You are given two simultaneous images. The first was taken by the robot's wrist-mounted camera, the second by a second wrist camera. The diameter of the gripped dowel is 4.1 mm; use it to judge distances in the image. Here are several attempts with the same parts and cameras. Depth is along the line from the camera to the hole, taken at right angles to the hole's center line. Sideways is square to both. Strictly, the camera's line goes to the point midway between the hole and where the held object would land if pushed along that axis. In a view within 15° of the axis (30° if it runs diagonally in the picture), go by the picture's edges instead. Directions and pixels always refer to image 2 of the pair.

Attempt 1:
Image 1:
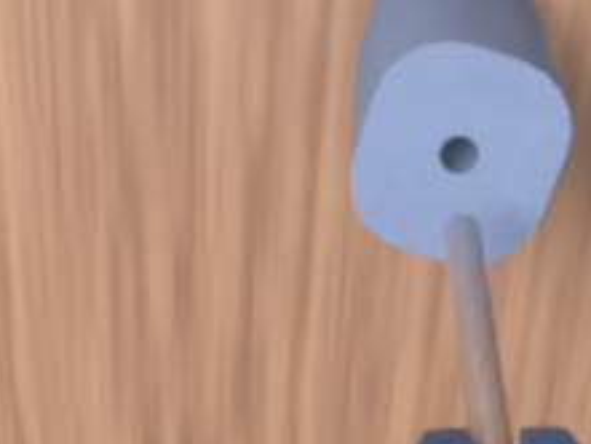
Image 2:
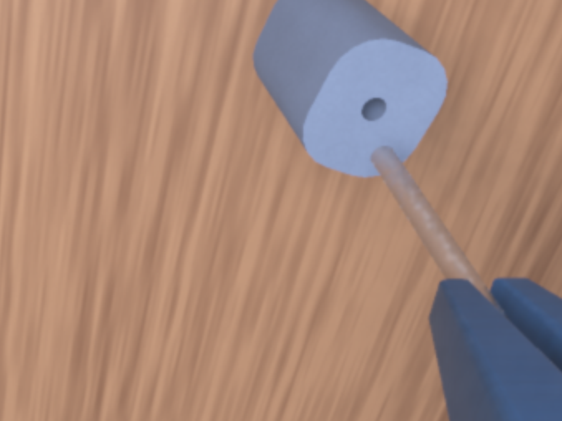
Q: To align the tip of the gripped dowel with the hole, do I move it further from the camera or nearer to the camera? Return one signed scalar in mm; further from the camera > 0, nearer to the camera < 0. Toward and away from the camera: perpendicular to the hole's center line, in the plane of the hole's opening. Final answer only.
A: -4
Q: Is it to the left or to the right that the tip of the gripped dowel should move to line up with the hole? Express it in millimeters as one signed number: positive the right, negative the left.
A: 4

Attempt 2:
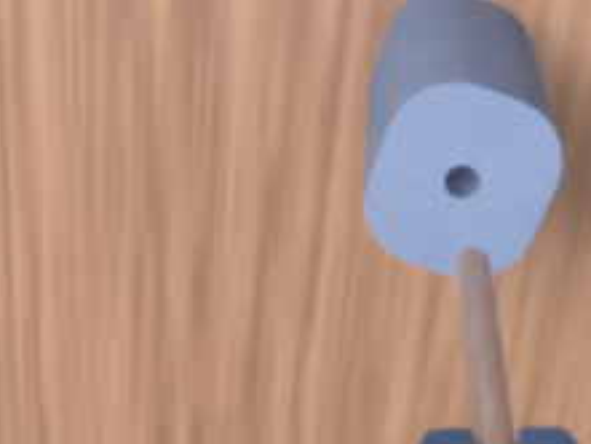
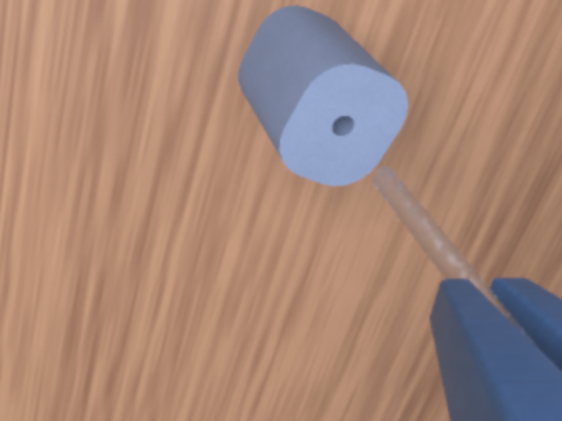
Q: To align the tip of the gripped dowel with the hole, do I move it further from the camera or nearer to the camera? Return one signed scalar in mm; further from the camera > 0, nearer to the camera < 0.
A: 0
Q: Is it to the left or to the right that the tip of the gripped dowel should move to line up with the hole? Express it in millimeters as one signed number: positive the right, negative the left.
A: 0

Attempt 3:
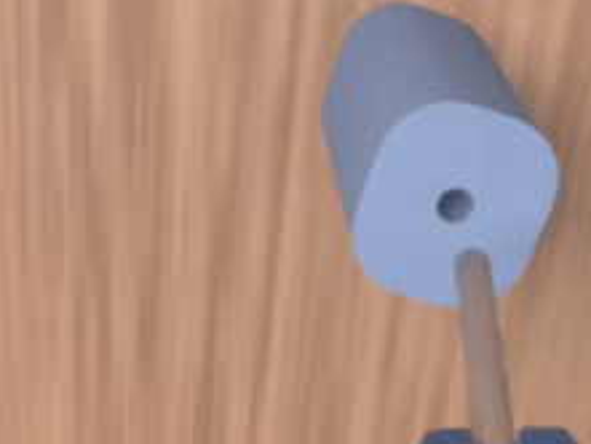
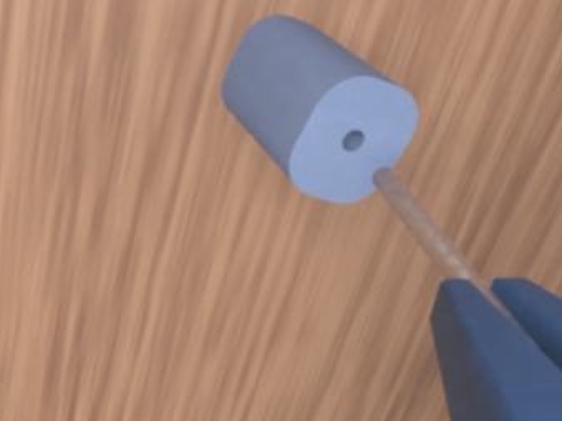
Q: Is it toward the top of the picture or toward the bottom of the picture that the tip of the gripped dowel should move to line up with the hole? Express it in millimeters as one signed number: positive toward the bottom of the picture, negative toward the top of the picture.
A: -1

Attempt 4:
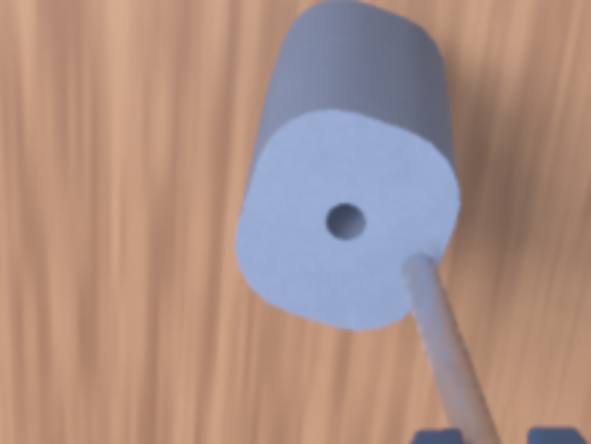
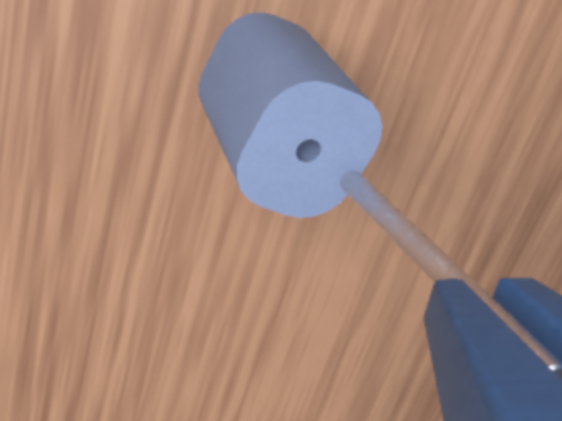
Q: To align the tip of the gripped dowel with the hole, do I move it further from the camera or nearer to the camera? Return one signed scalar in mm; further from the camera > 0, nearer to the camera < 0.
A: -9
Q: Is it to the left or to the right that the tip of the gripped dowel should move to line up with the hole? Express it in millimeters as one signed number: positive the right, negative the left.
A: -3

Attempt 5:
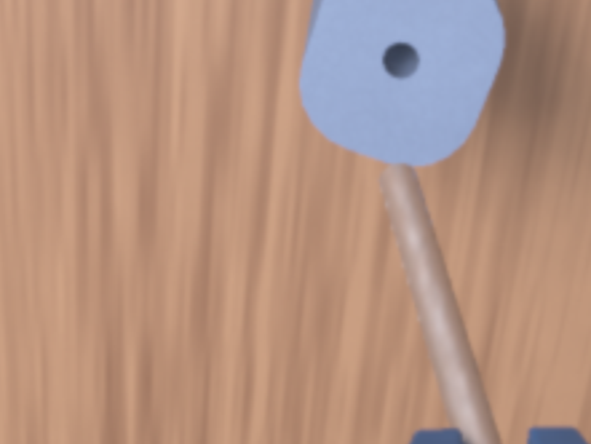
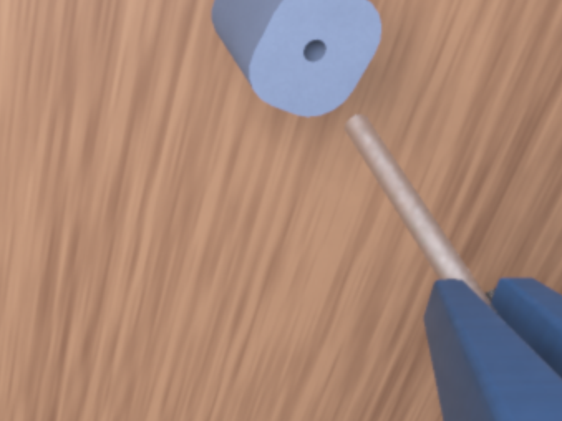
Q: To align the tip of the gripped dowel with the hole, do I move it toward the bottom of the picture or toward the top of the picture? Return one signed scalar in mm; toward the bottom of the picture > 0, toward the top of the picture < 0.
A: -3
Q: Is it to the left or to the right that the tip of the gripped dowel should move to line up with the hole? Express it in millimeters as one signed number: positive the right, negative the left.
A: 1
